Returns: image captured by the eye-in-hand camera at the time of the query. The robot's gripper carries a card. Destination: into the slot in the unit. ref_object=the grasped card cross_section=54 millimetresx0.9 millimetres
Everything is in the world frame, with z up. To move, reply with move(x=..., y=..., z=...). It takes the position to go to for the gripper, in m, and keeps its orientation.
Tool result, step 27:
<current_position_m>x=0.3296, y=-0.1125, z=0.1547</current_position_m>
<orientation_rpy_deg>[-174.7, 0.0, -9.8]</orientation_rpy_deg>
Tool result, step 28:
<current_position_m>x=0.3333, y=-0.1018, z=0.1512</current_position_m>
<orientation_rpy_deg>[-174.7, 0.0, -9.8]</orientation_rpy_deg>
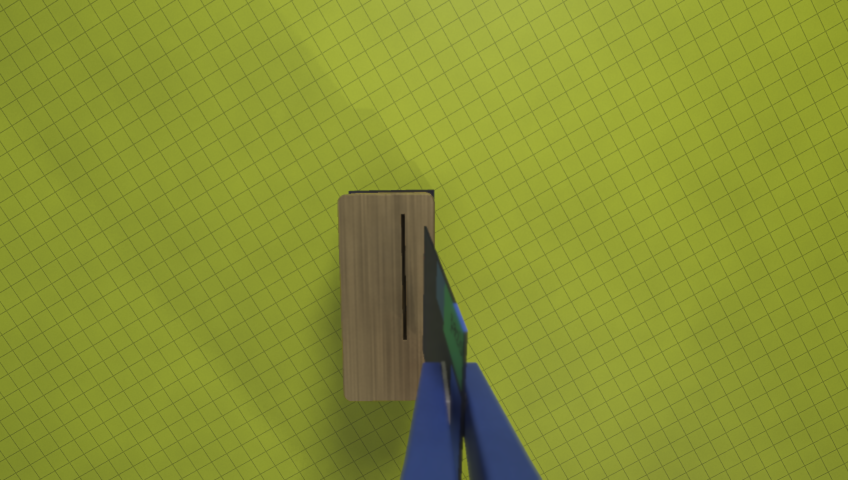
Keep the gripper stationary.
move(x=0.3333, y=-0.1018, z=0.1512)
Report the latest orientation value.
[-174.7, 0.0, -9.8]
